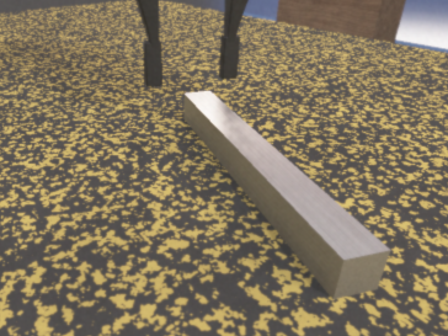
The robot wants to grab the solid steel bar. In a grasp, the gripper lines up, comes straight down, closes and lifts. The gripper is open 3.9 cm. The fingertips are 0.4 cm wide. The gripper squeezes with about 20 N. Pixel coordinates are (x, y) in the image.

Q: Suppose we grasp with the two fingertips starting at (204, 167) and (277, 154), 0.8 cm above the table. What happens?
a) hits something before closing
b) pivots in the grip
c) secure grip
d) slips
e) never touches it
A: c
